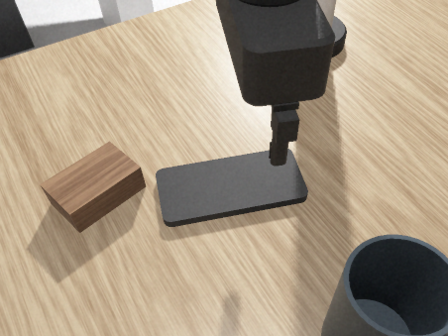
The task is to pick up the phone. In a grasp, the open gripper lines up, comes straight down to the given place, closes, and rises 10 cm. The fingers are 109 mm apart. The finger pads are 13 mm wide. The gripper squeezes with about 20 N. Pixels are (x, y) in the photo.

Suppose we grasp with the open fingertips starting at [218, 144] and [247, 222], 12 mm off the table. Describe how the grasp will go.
The fingers miss it, and close on air.
